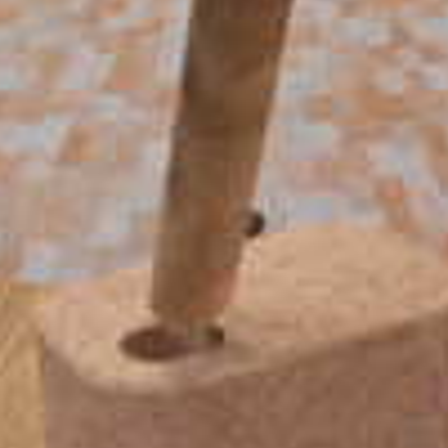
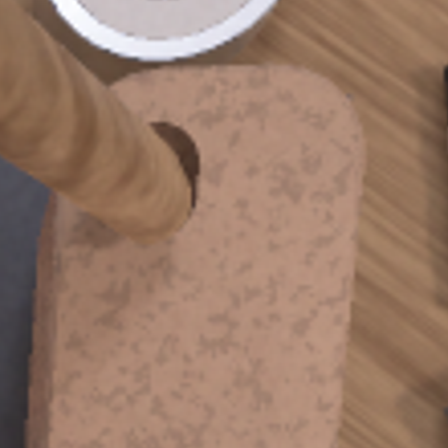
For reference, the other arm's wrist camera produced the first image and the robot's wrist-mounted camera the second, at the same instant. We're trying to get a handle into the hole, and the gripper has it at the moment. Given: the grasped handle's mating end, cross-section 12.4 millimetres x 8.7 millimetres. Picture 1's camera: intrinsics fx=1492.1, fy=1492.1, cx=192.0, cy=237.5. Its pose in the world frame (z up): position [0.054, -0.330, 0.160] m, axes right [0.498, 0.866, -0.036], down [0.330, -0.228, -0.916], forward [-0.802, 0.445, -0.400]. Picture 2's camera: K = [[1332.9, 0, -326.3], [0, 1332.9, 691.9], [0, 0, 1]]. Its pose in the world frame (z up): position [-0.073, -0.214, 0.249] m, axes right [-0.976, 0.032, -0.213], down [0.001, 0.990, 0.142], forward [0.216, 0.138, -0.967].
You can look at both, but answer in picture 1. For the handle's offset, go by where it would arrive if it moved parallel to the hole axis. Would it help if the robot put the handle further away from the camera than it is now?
No

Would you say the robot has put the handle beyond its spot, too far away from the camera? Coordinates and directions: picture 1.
Yes

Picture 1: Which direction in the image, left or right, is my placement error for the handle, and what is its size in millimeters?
Right, 2.1 mm

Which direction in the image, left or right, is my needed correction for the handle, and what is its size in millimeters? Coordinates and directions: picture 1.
Left, 2.1 mm

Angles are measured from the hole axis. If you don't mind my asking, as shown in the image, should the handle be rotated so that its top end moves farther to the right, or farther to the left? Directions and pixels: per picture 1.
Its top end should move 8° farther to the left.

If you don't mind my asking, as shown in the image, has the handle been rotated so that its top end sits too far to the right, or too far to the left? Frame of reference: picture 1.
Its top end sits 8° too far to the right.

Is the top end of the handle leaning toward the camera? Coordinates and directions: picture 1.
Yes

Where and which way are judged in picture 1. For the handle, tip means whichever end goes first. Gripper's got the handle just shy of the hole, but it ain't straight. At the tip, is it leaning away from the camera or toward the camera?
Away

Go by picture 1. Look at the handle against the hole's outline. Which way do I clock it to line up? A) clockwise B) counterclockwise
A

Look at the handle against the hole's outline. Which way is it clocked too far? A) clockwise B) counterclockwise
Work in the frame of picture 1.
B
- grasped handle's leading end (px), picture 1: (187, 318)
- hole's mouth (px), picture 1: (172, 340)
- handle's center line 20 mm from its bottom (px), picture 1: (207, 202)
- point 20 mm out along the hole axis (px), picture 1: (165, 194)
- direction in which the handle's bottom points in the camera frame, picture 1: [-0.12, 0.72, 0.68]
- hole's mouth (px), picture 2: (153, 182)
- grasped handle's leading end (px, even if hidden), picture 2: (155, 198)
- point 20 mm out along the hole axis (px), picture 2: (179, 139)
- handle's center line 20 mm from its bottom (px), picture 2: (106, 159)
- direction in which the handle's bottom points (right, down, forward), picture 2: [0.56, -0.10, 0.82]
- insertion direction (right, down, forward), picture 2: [0.21, -0.14, 0.97]
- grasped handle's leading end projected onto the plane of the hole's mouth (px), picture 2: (153, 202)
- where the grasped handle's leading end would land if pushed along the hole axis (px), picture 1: (188, 335)

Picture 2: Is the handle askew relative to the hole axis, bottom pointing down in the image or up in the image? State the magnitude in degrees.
1 degree down
